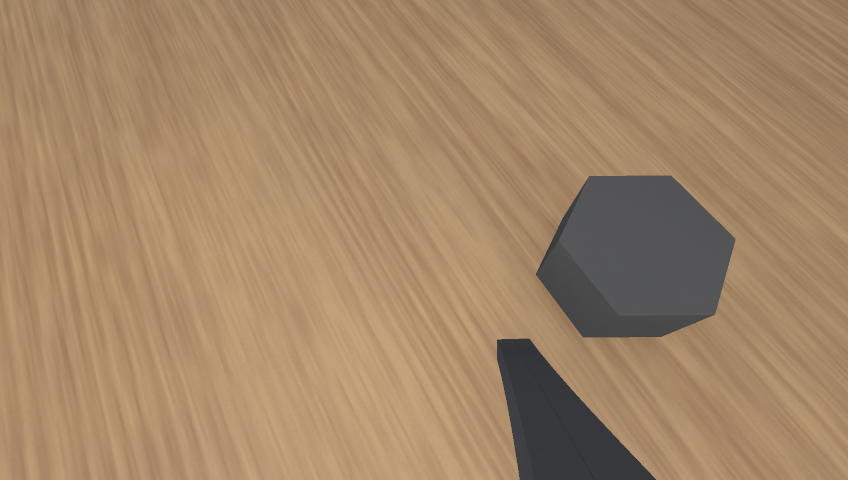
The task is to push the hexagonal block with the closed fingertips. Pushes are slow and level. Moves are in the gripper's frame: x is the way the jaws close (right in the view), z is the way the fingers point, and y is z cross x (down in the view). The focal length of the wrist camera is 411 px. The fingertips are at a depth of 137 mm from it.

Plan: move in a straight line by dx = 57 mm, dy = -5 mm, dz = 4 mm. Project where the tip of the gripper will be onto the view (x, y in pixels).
(677, 323)

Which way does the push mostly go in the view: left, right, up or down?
right

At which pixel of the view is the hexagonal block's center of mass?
(626, 258)

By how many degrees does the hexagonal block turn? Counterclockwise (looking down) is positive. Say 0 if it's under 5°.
39

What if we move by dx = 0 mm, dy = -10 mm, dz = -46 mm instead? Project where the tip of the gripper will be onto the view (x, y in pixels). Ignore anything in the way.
(559, 405)
